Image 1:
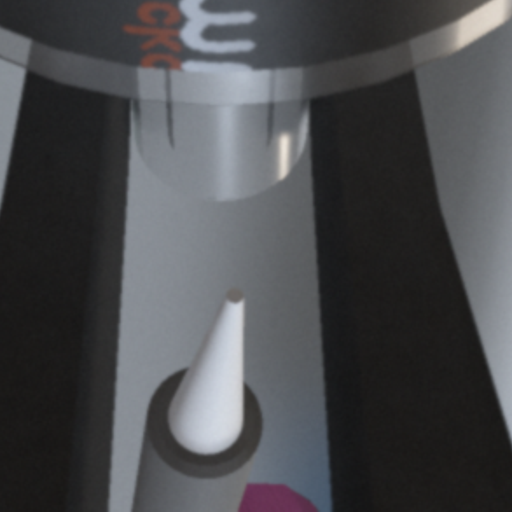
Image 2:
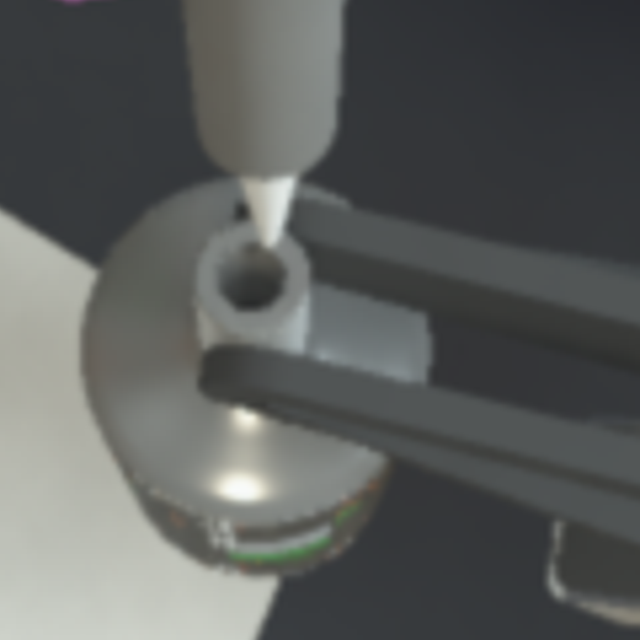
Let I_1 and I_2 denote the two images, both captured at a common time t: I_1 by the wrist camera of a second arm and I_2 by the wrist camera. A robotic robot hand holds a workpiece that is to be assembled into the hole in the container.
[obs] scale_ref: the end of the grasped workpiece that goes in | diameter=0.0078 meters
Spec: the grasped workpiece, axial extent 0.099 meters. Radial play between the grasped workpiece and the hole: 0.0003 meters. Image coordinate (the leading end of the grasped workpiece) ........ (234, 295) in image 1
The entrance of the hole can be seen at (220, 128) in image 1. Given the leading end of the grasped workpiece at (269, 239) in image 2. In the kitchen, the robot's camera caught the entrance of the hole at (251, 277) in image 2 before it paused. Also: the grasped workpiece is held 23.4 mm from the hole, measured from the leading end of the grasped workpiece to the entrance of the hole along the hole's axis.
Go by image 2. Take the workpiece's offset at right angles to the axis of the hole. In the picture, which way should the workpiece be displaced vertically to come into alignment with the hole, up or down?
Up
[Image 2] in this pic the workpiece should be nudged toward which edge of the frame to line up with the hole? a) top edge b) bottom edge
a
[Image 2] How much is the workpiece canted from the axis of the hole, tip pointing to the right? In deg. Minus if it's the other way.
0.6
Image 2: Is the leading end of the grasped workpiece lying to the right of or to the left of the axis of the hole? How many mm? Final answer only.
2 mm right
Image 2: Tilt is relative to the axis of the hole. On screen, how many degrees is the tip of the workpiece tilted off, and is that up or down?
5.8°, down
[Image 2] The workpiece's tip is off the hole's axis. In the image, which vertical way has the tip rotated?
Down
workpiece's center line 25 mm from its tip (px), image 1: (209, 402)
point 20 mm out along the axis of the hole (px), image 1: (220, 252)
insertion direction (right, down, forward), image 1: [0.00, -0.62, -0.79]
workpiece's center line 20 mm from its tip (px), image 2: (267, 162)
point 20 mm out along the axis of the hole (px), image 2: (249, 231)
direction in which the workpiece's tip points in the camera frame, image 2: [0.03, 0.29, 0.96]
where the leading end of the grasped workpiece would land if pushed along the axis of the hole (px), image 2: (269, 292)
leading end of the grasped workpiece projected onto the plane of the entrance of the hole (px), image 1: (237, 154)
